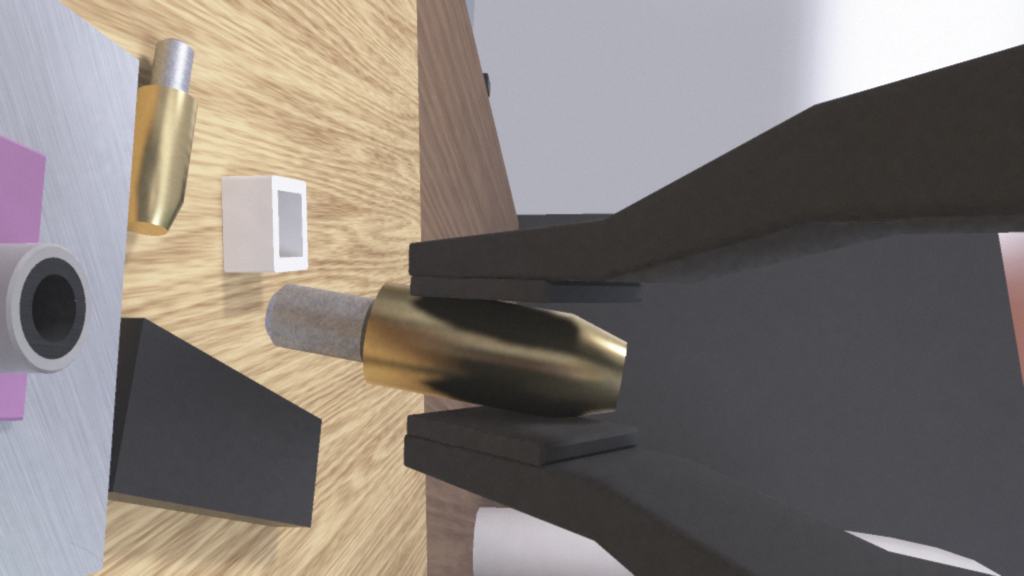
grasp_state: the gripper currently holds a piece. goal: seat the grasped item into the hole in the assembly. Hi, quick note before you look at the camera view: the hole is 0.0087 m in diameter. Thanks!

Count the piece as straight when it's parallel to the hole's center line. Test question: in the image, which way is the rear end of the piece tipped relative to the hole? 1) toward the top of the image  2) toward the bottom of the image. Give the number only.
2

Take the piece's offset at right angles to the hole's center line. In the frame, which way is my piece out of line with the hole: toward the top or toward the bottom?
bottom

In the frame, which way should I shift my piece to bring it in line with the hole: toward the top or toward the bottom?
top

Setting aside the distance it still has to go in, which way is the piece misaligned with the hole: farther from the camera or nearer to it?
Farther

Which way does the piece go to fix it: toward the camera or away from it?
Toward the camera, 4.1 mm.

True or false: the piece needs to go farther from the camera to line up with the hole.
False
